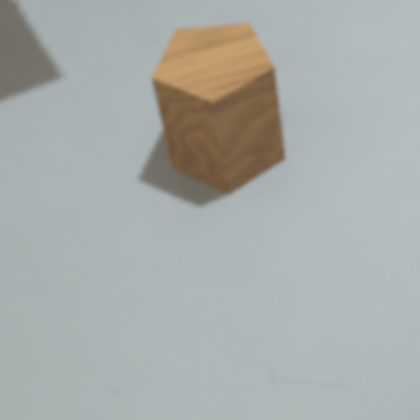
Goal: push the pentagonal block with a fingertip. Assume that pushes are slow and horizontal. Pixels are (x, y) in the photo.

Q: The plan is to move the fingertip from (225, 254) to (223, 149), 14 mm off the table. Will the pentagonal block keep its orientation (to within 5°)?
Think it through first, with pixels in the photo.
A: In the photo, it goes mostly up.
The center of mass is at (221, 106). Projected to the push's height, it's at (223, 121).
The push's line passes through the center of mass.
Pushing up, through the center of mass, slides it with almost no turn.
Answer: Yes.
